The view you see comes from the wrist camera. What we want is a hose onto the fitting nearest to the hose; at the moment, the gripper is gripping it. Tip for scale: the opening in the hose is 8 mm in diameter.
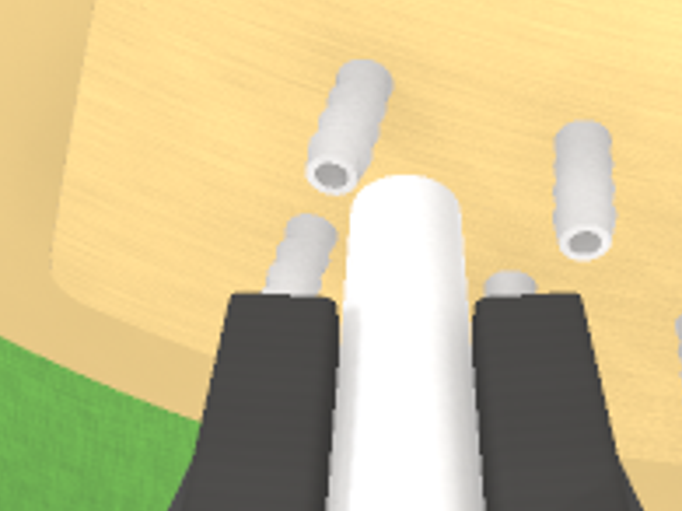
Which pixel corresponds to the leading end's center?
(405, 213)
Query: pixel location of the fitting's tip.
(331, 175)
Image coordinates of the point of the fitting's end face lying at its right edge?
(357, 182)
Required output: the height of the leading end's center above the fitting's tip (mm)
4.6 mm
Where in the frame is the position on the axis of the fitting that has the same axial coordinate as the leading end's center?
(322, 199)
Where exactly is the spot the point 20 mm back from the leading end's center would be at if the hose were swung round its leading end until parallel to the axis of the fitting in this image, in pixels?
(374, 339)
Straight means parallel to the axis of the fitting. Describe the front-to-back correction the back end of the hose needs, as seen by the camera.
Leaning away from the camera
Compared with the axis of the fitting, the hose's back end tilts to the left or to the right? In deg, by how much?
right, 8 degrees
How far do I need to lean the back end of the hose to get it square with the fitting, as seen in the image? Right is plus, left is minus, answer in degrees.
-8°
